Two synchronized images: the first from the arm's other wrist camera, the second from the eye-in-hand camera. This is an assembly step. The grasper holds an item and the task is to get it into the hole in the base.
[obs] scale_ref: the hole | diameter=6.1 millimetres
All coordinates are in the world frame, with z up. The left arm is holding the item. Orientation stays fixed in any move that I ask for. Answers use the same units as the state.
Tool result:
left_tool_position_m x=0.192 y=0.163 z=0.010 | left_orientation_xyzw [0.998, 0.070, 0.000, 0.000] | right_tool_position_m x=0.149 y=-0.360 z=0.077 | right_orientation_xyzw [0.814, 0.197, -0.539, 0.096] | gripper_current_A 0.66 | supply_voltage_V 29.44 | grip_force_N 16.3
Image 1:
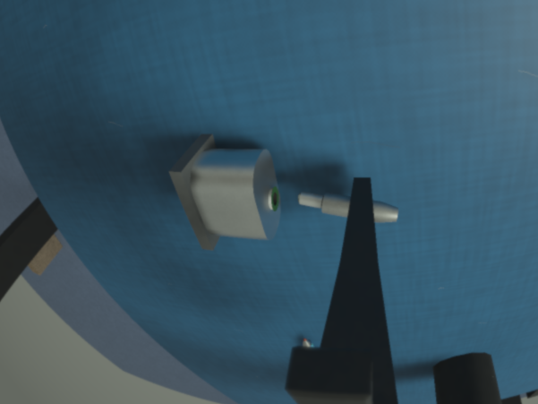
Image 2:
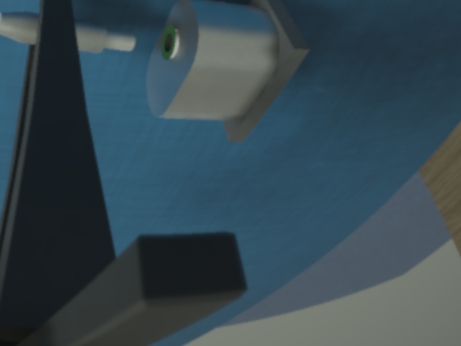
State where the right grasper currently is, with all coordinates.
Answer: x=0.149 y=-0.360 z=0.077
